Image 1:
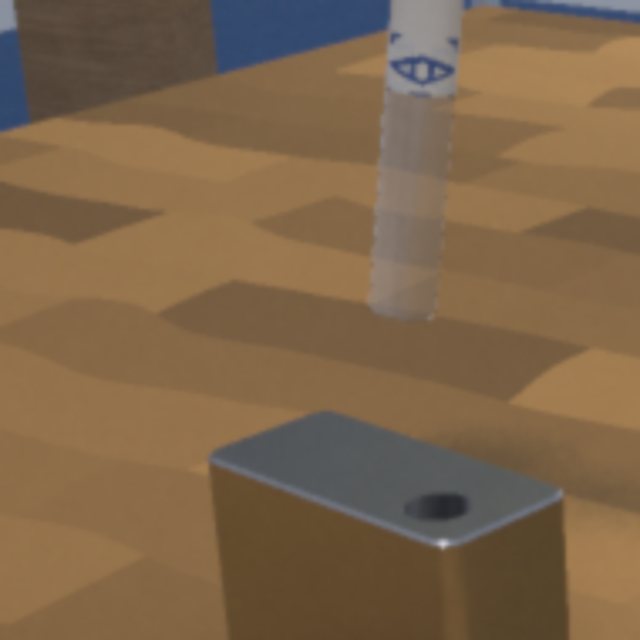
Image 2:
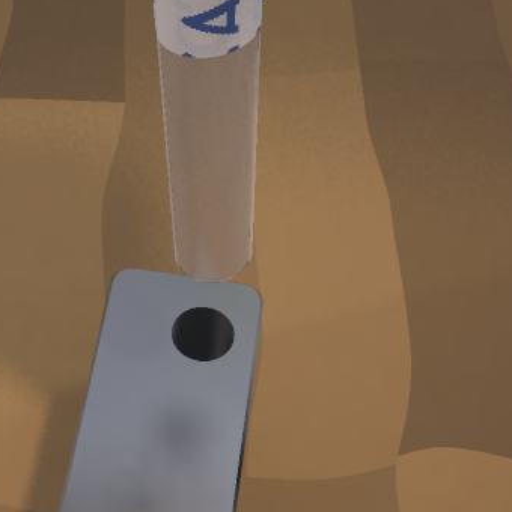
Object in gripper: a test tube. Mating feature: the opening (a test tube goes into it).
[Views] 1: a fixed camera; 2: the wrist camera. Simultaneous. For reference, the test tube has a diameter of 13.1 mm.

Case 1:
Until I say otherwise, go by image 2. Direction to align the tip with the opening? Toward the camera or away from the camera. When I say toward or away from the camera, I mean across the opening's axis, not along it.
Away
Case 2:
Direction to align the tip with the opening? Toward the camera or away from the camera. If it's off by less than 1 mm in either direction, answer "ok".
Away
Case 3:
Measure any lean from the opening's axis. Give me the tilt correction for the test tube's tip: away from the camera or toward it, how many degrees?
Away from the camera, 4.0°
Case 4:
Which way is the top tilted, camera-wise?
Away from the camera.
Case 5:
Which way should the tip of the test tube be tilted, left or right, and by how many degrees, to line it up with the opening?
Left, 7.7 degrees
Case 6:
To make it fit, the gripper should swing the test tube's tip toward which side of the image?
Left
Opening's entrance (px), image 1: (438, 506)
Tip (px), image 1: (402, 313)
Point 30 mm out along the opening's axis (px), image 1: (428, 364)
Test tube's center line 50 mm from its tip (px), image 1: (423, 56)
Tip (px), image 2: (213, 255)
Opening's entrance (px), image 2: (202, 333)
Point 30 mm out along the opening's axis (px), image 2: (218, 251)
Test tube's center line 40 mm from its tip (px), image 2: (208, 50)
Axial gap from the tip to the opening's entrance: 3.86 cm
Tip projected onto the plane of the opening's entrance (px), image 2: (193, 362)
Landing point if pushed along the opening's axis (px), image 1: (416, 496)
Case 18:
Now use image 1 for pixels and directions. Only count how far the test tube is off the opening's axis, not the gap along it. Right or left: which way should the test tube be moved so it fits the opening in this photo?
right
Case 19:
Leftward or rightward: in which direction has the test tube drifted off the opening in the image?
Leftward
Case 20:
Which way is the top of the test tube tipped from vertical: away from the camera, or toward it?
away
